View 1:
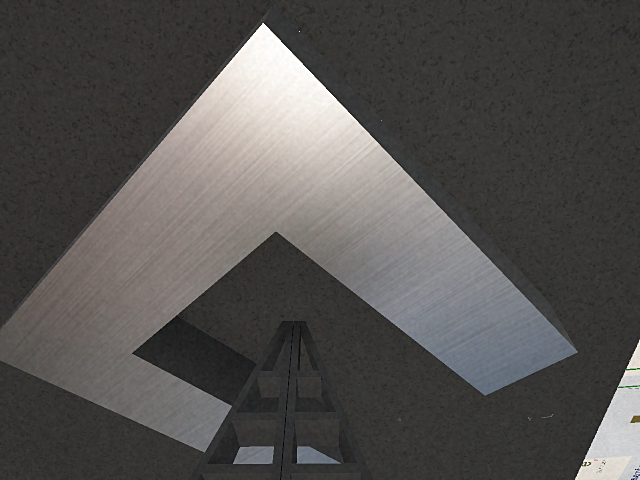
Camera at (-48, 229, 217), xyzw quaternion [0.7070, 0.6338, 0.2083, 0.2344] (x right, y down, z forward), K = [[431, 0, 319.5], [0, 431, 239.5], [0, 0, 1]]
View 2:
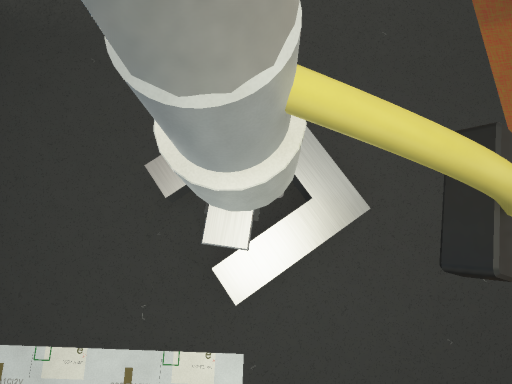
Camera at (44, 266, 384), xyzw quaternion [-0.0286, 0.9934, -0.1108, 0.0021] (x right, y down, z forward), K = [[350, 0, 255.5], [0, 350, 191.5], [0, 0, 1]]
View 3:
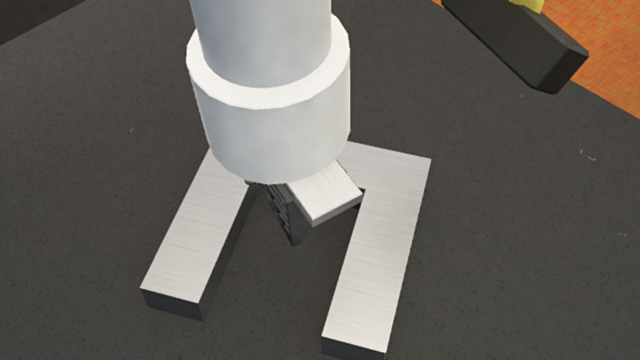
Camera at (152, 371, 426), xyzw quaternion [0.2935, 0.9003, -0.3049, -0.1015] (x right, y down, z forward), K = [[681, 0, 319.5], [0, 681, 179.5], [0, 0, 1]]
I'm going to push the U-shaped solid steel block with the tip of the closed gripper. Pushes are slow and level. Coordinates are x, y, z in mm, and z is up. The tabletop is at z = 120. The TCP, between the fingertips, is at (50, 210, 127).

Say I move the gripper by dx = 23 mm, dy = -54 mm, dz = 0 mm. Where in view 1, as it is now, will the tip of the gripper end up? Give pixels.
(150, 382)

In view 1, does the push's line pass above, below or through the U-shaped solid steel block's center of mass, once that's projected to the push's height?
Below it

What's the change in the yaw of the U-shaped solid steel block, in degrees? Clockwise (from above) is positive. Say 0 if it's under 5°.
9

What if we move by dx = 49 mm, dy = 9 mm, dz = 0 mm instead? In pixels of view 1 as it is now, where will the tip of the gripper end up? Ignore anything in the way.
(337, 413)

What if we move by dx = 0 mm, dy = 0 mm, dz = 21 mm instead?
(288, 386)

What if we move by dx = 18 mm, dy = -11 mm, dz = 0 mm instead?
(269, 364)
